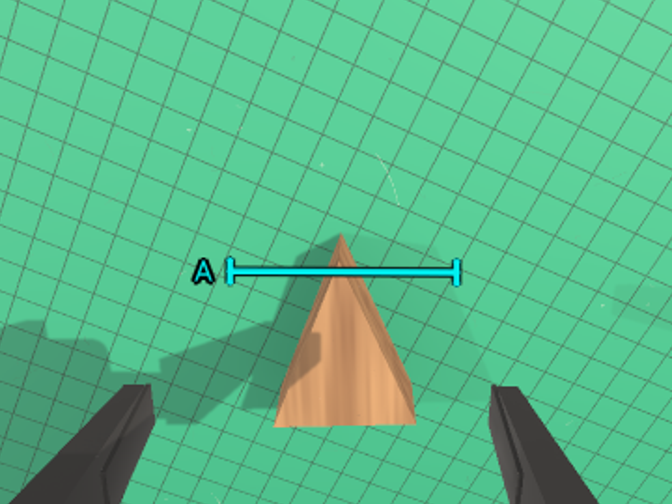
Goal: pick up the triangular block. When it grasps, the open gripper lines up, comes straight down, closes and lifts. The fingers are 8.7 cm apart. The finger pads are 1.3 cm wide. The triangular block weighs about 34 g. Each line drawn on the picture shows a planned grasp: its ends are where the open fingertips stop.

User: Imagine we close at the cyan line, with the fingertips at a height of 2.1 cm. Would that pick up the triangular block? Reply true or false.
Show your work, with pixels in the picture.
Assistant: Open fingertips: (230, 271) and (456, 272)
Way in: clear.
The fingers overlap it by 0.3 cm from their tips.
Width at the pads: 0.9 cm
Once gripped, the pads press on it about 20° from head-on.
Weight: about 34 g
Center of mass: (343, 354), 4.4 cm horizontally from the middle of where it's gripped
The pads can hold that.
Answer: true
